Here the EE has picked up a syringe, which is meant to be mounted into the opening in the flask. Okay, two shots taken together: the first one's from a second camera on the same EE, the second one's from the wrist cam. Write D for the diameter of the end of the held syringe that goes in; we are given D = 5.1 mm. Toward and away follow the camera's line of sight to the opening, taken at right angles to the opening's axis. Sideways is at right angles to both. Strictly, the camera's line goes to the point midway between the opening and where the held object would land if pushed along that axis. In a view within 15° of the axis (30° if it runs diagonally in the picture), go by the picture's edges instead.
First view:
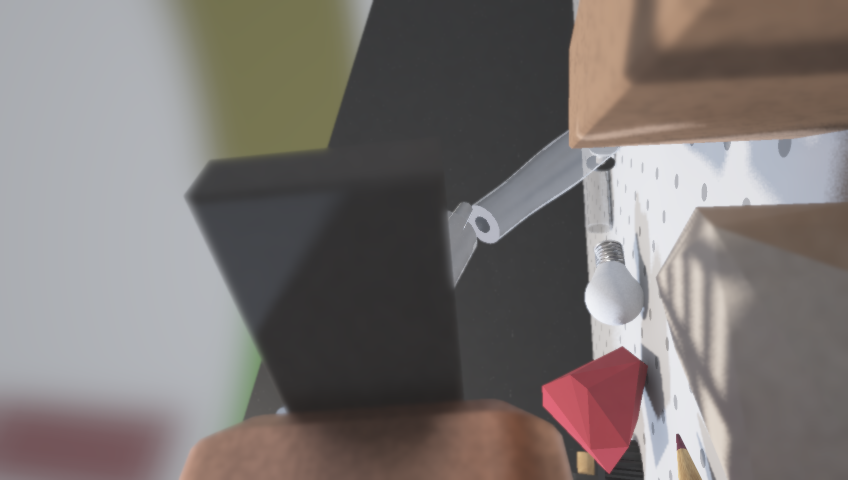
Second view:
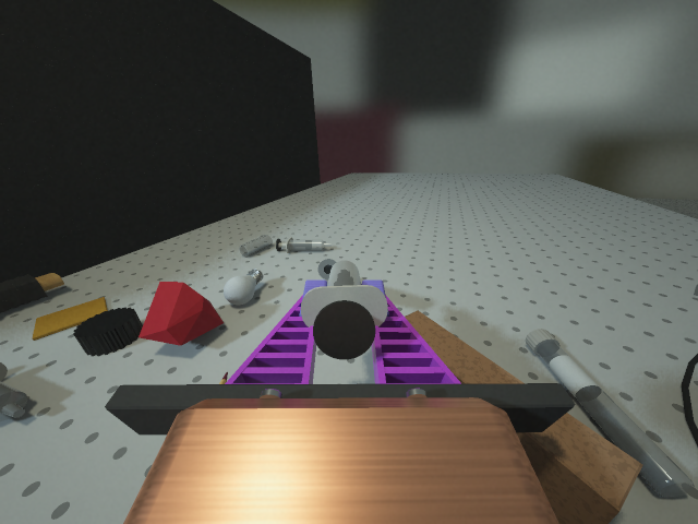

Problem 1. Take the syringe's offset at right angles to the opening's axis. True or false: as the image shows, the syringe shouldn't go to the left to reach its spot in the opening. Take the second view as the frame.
False
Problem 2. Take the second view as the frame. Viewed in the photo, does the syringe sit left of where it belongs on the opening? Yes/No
No
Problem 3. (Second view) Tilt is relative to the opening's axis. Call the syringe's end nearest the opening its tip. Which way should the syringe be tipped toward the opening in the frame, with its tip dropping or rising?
dropping
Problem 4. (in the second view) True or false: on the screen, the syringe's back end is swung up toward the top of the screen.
False
